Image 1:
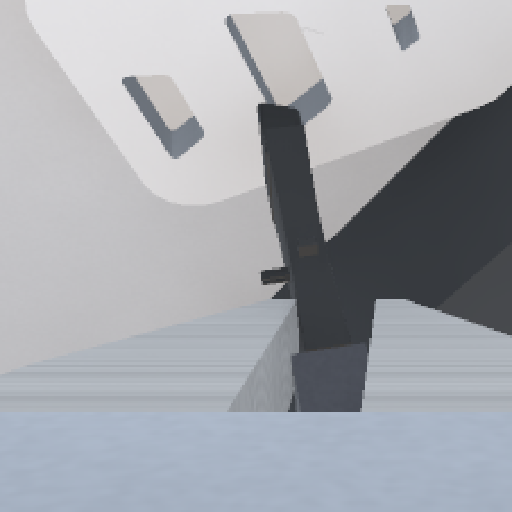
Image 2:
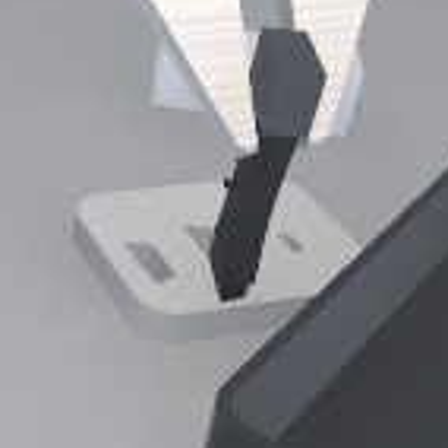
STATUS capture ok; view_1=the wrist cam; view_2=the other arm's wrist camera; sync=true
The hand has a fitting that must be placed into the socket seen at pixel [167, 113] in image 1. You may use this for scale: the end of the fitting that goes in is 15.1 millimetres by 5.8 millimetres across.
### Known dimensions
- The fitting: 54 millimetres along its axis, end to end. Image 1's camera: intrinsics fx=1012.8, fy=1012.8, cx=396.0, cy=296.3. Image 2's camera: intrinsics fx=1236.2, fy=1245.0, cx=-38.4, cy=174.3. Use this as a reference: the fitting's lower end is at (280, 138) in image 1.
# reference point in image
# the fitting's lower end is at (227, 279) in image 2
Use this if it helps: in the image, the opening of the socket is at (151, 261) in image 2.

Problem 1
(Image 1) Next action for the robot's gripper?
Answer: Swing the fitting's back end 5° towards the camera, pivoting on its tip. Turn it 17° counterclockwise, as seen from its back end. Shift the fitting 15 mm left and 6 mm towards the camera. Then push it straight in.
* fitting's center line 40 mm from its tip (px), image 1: (328, 376)
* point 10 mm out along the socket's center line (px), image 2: (158, 221)
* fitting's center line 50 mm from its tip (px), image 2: (287, 72)
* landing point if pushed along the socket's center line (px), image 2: (226, 282)
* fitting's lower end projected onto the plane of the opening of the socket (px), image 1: (280, 134)
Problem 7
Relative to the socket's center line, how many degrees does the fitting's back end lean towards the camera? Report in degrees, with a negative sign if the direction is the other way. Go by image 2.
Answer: 5
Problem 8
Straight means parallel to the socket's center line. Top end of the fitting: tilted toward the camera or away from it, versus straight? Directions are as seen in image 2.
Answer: Toward
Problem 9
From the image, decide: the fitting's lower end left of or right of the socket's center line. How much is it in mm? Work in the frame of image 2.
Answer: right, 16 mm
